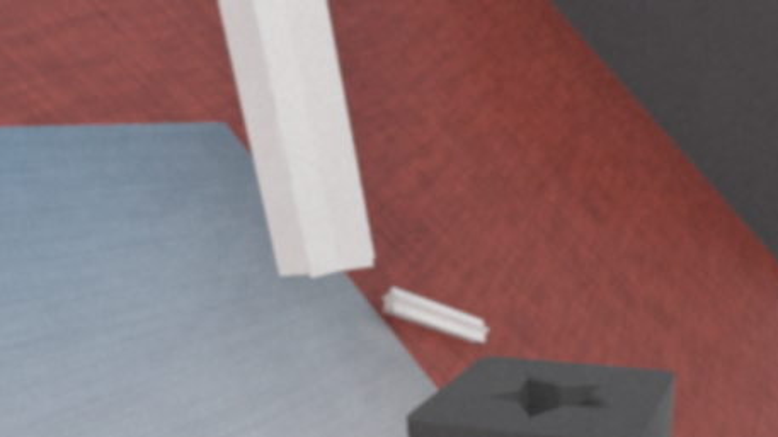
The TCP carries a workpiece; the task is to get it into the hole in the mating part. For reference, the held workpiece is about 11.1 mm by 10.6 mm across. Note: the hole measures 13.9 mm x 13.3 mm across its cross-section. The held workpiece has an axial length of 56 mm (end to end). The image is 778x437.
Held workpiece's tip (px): [331, 268]
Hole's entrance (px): [549, 393]
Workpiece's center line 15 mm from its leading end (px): [303, 129]
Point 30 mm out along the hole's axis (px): [551, 95]
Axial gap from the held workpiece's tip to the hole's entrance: 11.4 mm
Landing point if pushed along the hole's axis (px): [339, 365]
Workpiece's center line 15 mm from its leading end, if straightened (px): [320, 128]
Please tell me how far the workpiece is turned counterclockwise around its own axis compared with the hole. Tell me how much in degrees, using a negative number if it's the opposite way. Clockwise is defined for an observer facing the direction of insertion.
7
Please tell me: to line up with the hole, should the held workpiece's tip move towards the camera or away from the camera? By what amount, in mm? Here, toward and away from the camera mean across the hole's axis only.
Towards, 13.2 mm
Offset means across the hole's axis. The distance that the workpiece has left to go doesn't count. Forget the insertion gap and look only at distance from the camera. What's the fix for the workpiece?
Move it toward the camera.
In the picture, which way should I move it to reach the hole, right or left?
right
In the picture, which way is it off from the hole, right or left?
left
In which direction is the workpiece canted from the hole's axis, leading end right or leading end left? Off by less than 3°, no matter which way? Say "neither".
Right
